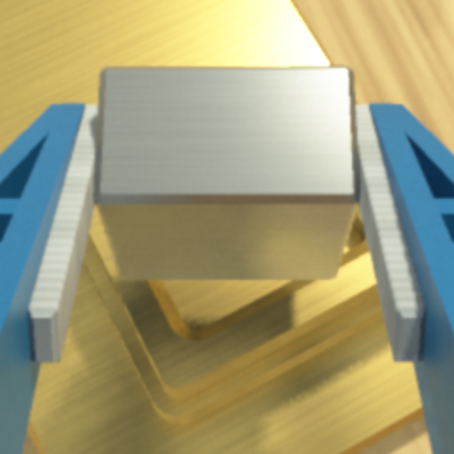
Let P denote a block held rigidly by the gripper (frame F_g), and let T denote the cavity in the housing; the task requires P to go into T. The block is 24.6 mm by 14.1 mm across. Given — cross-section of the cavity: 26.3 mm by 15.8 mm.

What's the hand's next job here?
Turn the block 28° counterclockwise, as seen from its back end. Shift the block 3.1 mm right and 4.1 mm away from the camera. Then push it straight in.
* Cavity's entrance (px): (253, 228)
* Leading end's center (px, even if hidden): (227, 220)
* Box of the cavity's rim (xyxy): [133, 132, 373, 331]
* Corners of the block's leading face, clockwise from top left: (128, 169), (326, 169), (330, 274), (124, 275)
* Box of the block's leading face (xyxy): [124, 169, 330, 275]
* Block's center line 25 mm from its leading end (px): (226, 137)
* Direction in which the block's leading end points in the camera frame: [0.00, 0.45, 0.89]
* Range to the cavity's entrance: 15.1 cm

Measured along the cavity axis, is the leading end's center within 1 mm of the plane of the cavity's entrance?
No
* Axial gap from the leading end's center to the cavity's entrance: 15.8 mm
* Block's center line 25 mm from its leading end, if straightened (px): (227, 141)
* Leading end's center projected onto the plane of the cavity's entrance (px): (227, 258)
